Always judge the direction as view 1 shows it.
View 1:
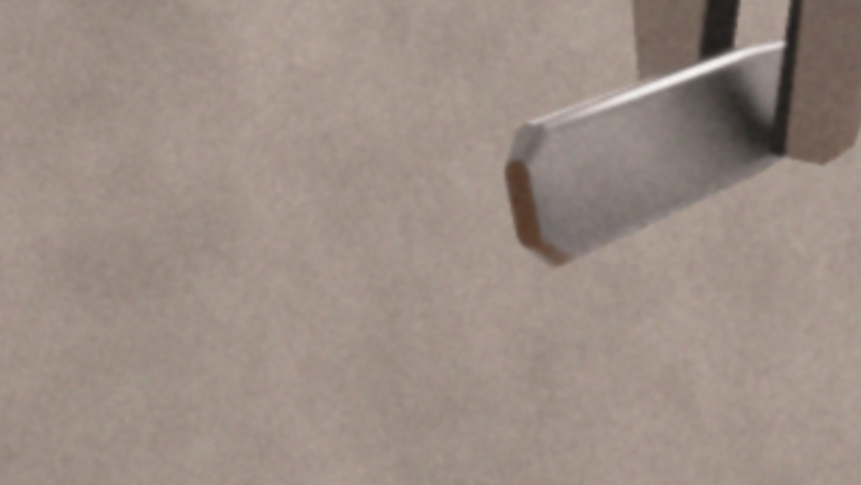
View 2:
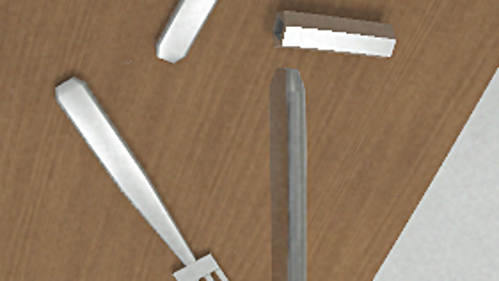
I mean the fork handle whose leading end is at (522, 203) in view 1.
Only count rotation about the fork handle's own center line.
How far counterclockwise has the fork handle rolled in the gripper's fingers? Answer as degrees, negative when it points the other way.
+19

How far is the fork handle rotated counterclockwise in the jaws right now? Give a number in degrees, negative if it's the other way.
+19
